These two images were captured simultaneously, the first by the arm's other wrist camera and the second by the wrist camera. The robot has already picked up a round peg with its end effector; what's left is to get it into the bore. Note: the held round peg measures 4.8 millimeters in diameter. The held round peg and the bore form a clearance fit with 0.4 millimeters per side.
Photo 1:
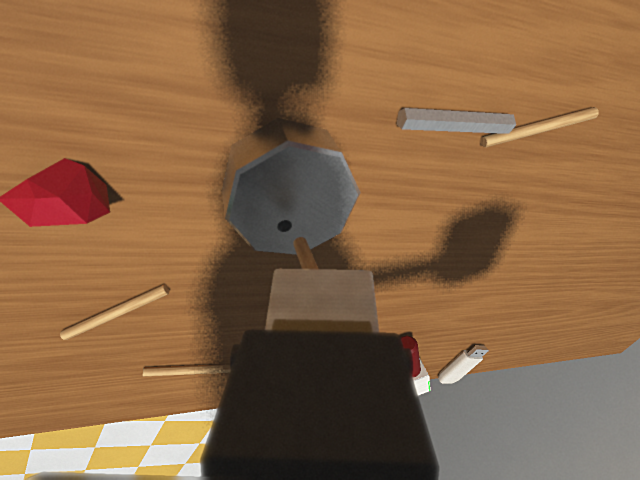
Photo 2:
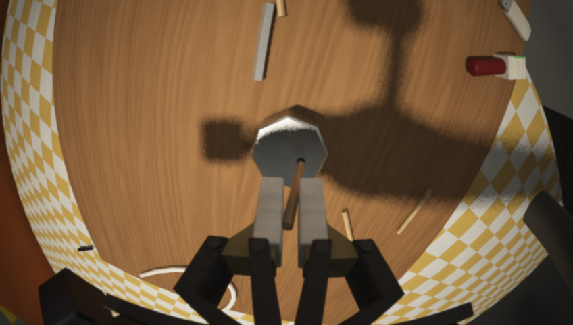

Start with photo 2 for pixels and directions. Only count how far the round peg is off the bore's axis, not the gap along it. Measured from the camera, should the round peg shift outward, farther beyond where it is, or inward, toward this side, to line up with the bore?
Outward

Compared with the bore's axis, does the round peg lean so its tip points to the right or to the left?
right
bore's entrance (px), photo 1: (284, 226)
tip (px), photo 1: (299, 242)
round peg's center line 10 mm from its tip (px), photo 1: (306, 259)
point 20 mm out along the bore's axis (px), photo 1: (296, 263)
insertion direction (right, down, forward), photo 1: [-0.25, -0.65, 0.72]
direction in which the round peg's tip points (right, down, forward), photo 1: [-0.25, -0.57, 0.79]
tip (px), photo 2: (300, 164)
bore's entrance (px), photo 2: (300, 161)
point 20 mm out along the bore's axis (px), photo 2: (300, 178)
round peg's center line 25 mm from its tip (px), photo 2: (295, 188)
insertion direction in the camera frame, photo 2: [0.05, -0.46, 0.89]
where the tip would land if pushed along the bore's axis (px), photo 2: (300, 156)
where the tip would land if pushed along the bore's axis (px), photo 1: (293, 224)
